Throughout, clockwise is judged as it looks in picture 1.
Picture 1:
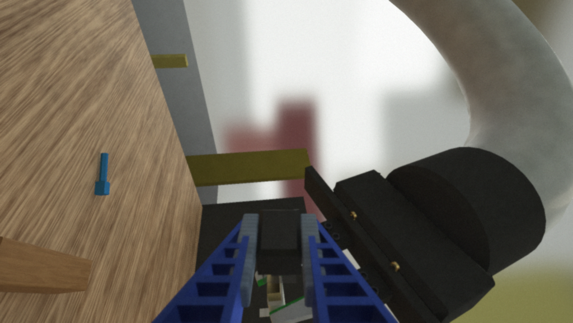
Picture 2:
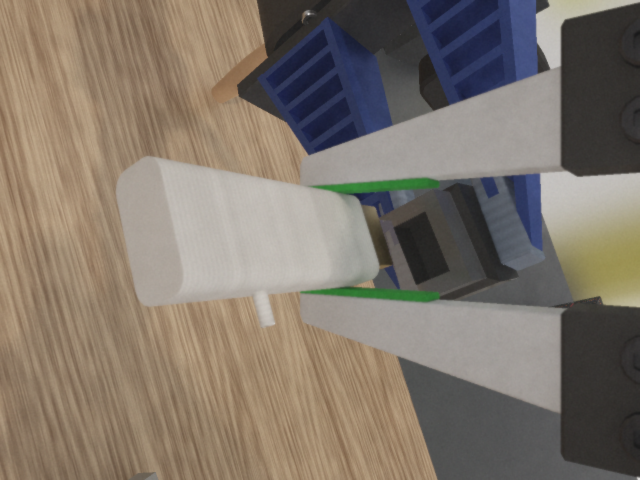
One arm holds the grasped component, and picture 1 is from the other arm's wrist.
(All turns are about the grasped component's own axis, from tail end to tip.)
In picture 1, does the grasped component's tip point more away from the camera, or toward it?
Toward
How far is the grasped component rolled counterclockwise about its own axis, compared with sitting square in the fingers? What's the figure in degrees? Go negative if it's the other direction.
-20
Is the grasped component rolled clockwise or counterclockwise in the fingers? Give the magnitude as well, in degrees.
Clockwise, 20 deg
